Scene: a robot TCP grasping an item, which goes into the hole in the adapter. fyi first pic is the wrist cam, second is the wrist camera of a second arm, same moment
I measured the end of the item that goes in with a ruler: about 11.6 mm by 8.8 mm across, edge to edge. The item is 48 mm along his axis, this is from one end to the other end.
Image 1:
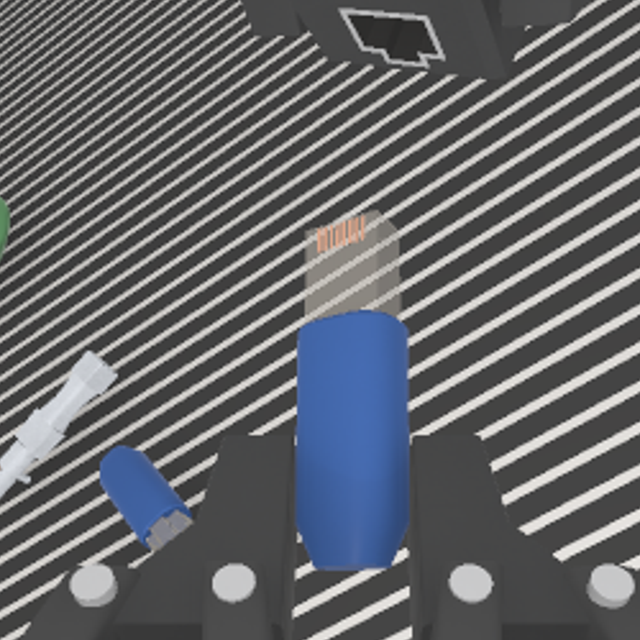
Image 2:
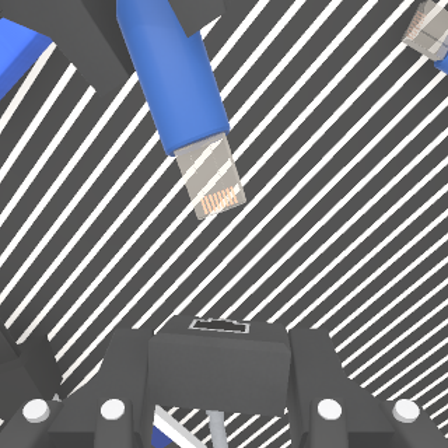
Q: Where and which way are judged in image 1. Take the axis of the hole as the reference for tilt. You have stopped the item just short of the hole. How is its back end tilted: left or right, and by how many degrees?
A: Right, 19°
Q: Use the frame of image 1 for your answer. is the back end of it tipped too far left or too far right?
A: right
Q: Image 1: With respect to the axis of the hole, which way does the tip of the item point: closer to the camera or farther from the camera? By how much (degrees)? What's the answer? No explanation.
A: Farther, 14°
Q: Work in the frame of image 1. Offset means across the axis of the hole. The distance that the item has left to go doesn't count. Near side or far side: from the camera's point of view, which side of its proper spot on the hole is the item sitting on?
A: Far side
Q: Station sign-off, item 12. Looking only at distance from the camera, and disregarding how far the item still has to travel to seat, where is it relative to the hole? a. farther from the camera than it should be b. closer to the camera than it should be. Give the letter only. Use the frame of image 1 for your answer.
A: a
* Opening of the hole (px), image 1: (392, 34)
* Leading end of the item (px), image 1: (352, 230)
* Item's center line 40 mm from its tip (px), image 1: (352, 506)
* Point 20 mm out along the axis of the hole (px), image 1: (340, 169)
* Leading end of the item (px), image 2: (221, 211)
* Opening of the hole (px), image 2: (220, 326)
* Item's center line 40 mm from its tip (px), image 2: (156, 18)
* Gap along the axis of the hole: 26 mm
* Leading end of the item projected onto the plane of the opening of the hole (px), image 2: (215, 319)
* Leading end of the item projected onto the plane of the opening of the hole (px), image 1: (417, 63)
